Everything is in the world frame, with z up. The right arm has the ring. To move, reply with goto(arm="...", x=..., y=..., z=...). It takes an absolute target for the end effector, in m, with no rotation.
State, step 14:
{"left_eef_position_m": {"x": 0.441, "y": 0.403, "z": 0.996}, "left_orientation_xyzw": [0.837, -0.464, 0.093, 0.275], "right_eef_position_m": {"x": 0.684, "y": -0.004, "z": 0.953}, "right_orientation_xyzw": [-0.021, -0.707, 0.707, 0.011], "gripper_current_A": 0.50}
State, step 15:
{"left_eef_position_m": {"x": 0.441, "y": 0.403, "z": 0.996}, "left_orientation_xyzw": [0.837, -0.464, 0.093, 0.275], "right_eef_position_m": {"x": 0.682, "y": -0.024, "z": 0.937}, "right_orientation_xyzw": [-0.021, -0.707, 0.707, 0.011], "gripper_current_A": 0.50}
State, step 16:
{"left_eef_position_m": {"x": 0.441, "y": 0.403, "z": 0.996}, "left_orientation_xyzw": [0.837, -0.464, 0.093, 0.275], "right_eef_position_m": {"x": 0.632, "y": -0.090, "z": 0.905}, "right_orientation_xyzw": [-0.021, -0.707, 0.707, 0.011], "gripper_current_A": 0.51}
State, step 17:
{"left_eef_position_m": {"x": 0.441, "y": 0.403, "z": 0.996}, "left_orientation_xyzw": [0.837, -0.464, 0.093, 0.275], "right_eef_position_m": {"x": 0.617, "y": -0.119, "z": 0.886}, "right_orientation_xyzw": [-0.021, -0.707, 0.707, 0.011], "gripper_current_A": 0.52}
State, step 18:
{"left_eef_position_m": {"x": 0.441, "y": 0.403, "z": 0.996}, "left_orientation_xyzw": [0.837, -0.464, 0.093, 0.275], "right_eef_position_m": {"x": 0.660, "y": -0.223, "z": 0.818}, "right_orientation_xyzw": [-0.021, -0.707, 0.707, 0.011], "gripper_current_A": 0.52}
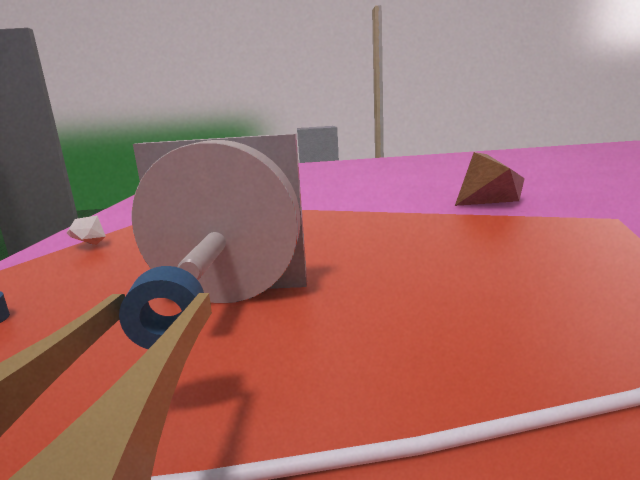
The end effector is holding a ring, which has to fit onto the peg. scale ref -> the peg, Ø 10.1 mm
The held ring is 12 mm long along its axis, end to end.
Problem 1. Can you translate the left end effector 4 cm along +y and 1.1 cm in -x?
goto(arm="left", x=0.430, y=0.443, z=0.996)

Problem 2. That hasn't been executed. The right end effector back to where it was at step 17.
goto(arm="right", x=0.617, y=-0.119, z=0.886)
